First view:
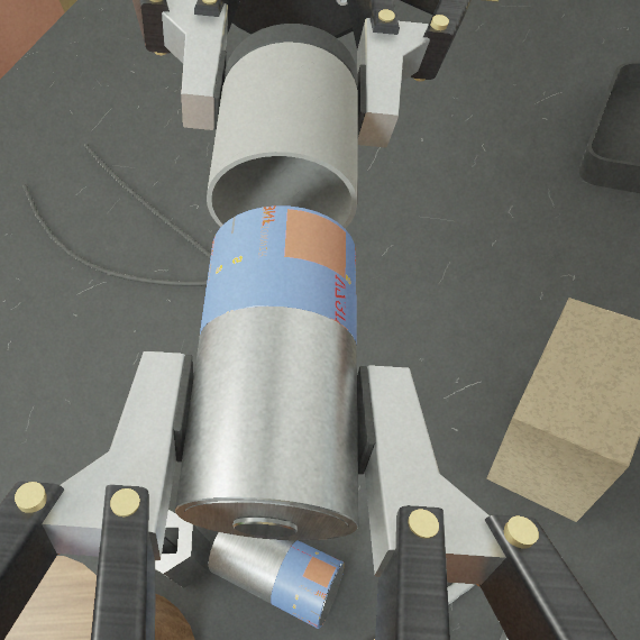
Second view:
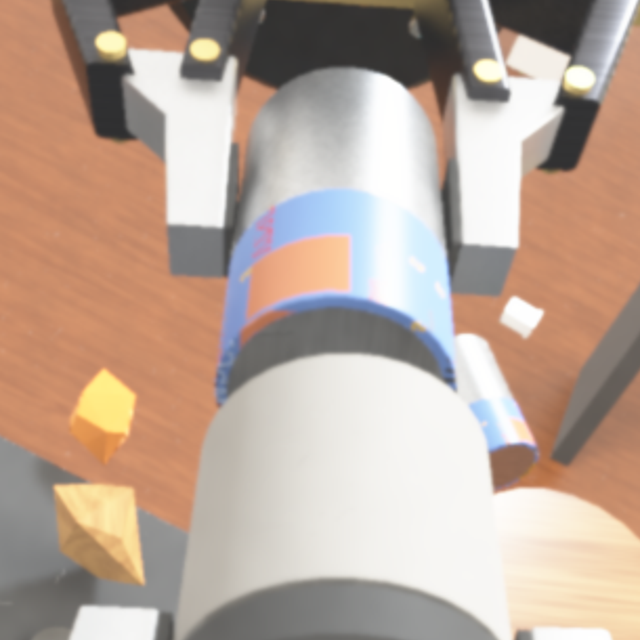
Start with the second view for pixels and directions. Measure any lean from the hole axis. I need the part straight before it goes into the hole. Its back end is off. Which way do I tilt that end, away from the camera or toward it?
Away from the camera.

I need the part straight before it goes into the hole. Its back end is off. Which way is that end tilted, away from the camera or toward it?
Toward the camera.

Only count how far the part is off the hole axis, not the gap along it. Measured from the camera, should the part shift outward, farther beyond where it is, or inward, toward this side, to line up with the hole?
Outward

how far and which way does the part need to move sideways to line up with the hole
1.3 mm right

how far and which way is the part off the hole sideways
1.3 mm left
